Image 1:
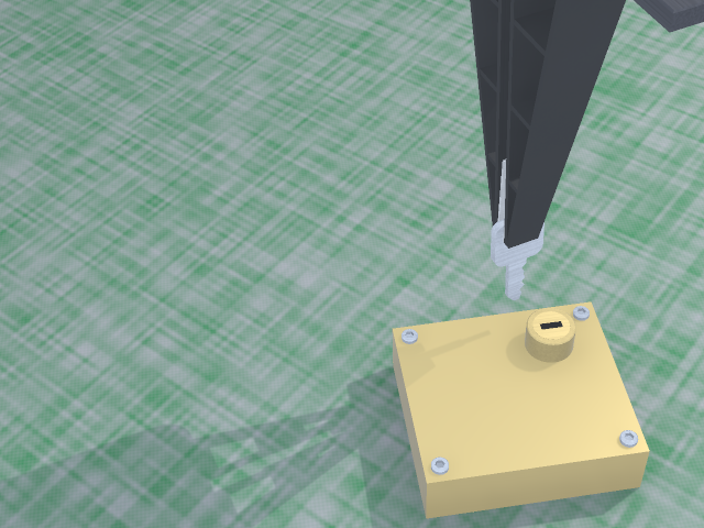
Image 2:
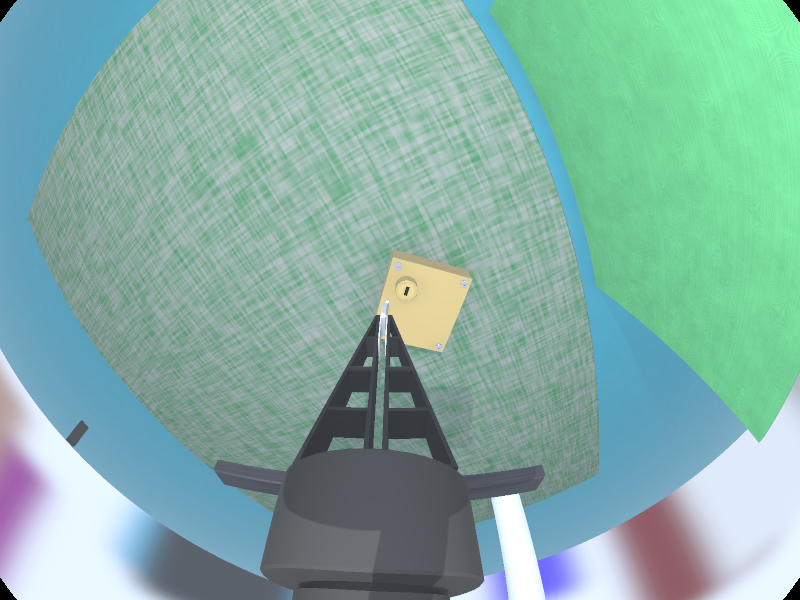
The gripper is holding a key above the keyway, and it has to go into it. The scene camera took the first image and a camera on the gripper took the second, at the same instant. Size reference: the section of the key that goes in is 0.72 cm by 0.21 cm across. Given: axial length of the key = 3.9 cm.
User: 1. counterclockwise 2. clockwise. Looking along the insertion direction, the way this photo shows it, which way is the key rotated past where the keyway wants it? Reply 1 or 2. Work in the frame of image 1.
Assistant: 1

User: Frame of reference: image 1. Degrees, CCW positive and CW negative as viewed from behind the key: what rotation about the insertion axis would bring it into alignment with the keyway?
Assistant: -15°

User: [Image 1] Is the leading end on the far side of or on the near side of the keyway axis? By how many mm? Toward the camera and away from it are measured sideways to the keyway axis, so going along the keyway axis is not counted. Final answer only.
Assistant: far side, 8 mm

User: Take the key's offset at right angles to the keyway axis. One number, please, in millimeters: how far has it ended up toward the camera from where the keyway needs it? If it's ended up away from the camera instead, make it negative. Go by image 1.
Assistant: -8 mm

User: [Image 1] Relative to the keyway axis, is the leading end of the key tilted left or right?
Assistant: right

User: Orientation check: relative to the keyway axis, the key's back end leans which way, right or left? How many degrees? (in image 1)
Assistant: left, 2°

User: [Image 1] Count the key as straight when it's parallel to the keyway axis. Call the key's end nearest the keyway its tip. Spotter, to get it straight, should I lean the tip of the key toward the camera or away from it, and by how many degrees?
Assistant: Away from the camera, 2°
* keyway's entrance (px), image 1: [551, 325]
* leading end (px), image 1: [515, 297]
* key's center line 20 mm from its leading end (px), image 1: [516, 257]
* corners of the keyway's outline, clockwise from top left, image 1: [539, 324], [561, 321], [563, 326], [541, 329]
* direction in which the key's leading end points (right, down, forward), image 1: [0.07, 0.72, 0.69]
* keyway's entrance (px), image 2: [406, 291]
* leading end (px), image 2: [387, 300]
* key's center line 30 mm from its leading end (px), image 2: [384, 319]
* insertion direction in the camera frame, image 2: [-0.02, -0.43, 0.90]
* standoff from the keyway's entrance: 3 mm
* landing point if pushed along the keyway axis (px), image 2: [387, 298]
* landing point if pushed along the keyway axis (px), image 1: [514, 303]

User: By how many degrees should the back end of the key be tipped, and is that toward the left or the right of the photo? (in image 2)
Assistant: 3°, toward the right.

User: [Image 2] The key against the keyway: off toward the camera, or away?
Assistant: away

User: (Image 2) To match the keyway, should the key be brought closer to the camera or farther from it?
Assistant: Closer

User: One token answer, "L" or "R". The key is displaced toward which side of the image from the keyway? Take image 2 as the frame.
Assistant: L

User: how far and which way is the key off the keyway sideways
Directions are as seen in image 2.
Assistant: 15 mm left
